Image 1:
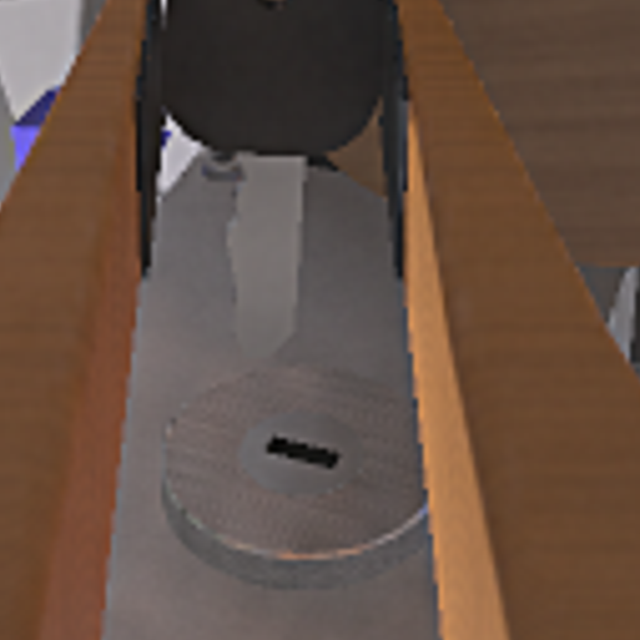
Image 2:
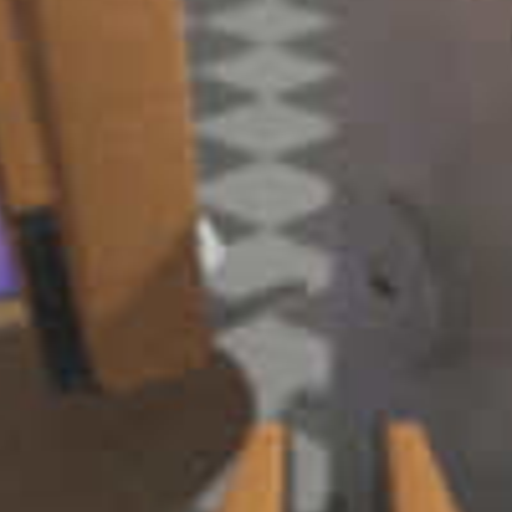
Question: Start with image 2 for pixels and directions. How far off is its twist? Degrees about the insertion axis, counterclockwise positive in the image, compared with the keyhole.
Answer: +20.6

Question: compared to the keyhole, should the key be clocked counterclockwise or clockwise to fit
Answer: clockwise

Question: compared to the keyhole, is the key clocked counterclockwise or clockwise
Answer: counterclockwise

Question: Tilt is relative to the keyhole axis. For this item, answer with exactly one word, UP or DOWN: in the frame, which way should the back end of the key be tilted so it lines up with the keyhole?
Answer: UP

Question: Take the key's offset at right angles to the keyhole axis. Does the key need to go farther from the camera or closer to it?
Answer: Farther from the camera, by 5.5 mm.

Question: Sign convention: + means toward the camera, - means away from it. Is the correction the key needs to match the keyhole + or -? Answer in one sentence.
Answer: The correction is -.

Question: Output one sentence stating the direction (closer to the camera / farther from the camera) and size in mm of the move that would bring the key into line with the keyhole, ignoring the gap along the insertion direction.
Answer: Move it 5.5 mm farther from the camera.

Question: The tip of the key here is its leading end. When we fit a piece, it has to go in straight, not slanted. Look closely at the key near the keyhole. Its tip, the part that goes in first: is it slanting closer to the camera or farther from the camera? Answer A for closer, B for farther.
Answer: A

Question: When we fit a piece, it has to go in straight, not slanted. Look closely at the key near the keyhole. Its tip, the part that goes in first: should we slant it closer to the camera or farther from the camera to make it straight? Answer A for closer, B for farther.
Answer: B

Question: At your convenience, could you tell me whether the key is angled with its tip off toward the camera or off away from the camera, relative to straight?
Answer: Toward

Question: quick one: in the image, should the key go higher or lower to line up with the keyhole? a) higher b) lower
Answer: b

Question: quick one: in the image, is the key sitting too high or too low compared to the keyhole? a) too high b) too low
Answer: a

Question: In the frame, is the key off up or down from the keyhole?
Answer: up
